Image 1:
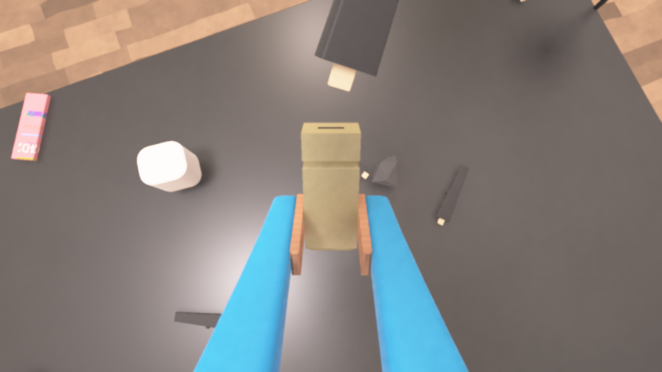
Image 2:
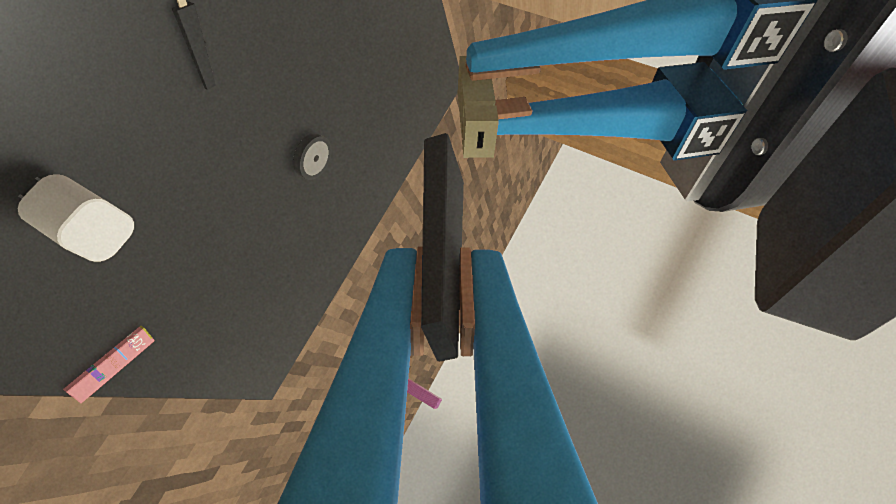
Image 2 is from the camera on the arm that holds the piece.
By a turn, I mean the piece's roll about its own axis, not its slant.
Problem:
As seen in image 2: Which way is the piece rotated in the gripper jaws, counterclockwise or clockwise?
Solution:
counterclockwise
